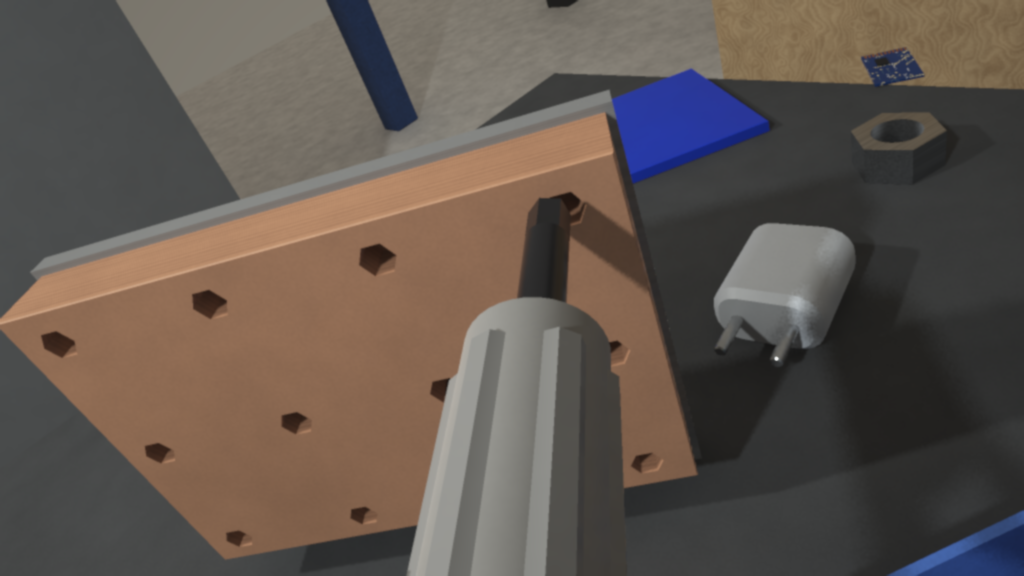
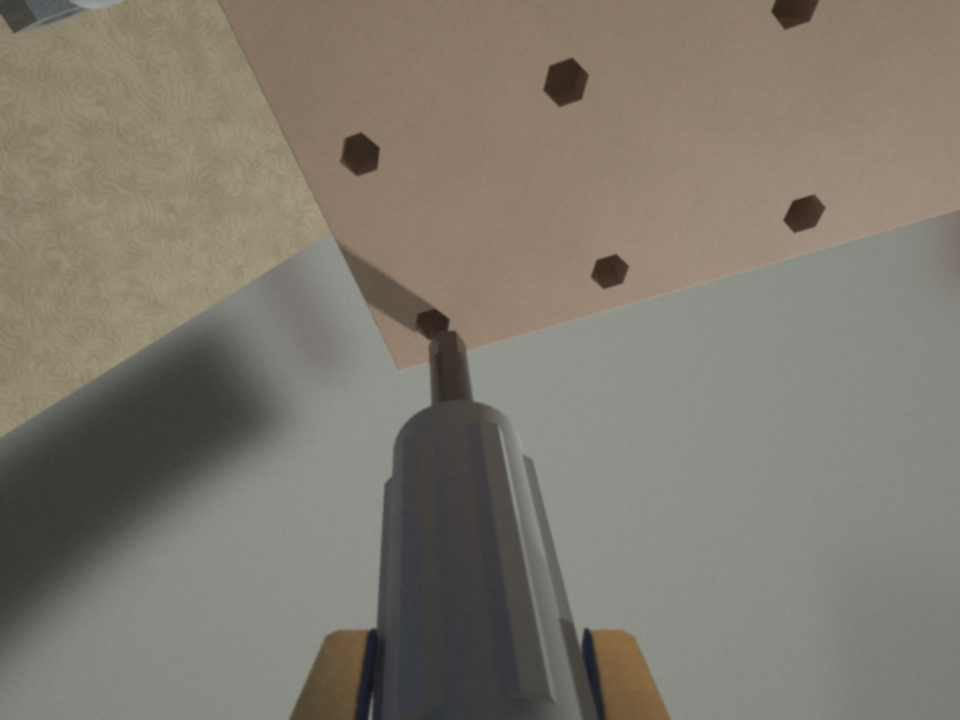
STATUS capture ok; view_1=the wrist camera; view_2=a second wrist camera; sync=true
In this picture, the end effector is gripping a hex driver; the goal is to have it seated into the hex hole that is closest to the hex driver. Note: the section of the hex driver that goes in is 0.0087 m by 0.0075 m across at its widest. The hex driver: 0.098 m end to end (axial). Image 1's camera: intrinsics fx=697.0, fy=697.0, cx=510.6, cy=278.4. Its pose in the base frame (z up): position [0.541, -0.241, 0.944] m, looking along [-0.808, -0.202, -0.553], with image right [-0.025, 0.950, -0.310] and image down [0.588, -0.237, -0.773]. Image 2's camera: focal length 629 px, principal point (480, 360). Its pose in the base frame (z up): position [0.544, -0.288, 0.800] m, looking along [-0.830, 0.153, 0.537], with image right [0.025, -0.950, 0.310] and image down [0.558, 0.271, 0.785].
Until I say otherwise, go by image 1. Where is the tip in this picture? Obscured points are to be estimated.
(549, 212)

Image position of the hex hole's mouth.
(565, 210)

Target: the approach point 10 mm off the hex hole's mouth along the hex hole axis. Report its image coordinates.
(567, 235)

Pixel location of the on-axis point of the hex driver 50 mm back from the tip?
(532, 400)

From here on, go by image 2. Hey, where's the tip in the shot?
(446, 343)

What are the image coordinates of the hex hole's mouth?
(432, 324)

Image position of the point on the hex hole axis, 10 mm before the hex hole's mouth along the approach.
(430, 347)

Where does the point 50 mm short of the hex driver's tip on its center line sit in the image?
(461, 490)

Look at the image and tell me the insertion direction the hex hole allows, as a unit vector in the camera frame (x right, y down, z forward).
[-0.03, -0.56, 0.83]

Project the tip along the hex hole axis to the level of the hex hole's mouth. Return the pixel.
(447, 332)

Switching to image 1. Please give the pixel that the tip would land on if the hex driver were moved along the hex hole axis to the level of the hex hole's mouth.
(549, 200)

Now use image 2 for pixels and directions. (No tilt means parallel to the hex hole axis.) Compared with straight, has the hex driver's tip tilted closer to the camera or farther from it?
Farther from the camera.

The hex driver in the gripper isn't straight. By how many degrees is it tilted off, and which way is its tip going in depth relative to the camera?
3°, tip away from the camera

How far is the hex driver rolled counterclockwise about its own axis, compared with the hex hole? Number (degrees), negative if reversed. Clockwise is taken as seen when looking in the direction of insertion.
-18

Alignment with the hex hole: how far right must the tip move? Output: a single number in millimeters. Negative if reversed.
-3.7

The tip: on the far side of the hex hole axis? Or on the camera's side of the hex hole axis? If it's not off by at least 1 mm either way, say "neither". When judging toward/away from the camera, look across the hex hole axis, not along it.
Far side

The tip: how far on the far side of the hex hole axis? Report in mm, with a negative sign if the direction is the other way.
+2.0

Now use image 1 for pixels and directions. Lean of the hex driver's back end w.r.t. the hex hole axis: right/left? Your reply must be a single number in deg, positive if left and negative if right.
+4

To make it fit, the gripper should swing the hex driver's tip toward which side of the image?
Left
